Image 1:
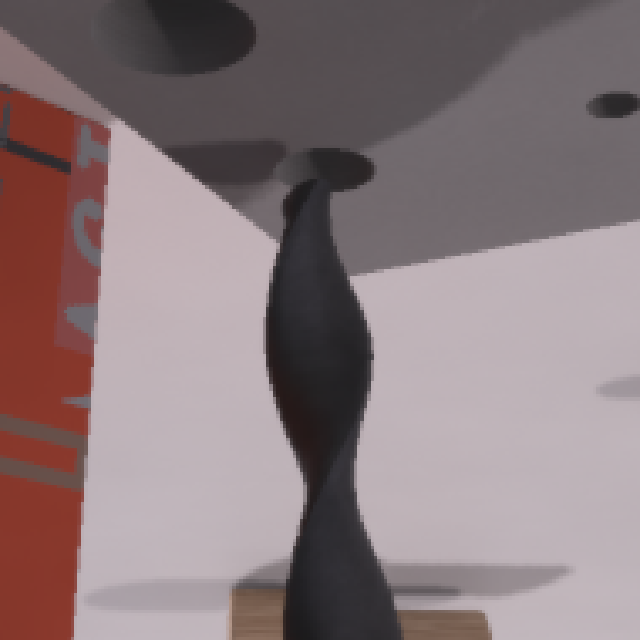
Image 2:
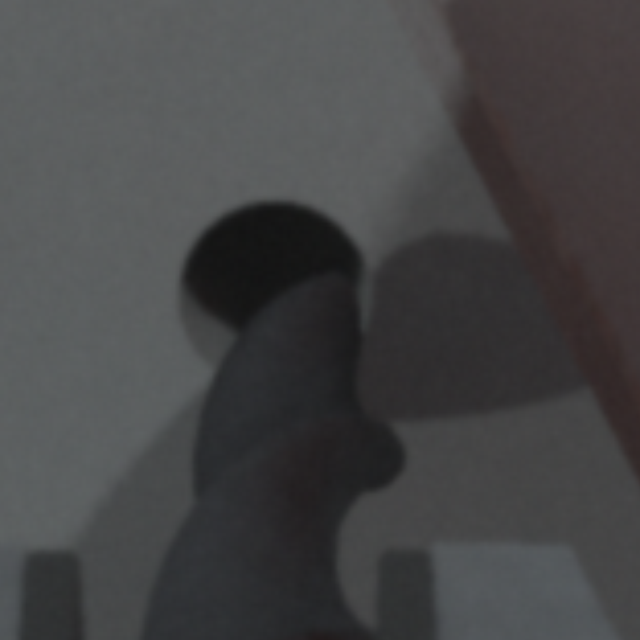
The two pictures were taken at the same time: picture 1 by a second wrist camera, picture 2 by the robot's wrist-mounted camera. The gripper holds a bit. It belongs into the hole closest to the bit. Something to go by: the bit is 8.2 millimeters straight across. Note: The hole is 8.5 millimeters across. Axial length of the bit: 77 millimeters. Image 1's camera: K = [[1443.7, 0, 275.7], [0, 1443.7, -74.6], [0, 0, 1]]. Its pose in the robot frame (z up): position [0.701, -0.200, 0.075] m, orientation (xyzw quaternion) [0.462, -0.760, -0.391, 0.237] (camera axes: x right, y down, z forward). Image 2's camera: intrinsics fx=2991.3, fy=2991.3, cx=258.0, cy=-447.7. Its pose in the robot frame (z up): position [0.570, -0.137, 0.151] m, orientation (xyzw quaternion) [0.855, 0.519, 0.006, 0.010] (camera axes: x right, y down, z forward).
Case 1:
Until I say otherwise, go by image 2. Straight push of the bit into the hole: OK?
No. Tilt the bit's rear end 4 degrees to the right, pivoting on its leading end. Move the bit 2 mm to the left and 2 mm nearer to the camera. Then slide it straight in.
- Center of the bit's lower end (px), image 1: (306, 199)
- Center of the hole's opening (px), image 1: (325, 171)
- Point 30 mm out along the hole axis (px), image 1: (333, 555)
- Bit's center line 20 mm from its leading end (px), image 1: (327, 453)
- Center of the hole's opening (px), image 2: (274, 296)
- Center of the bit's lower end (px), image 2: (314, 365)
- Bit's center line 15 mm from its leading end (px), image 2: (295, 480)
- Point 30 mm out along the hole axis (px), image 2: (279, 540)
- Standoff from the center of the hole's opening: 3 mm
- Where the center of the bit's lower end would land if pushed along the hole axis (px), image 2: (313, 341)
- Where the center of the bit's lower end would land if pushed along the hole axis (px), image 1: (305, 160)
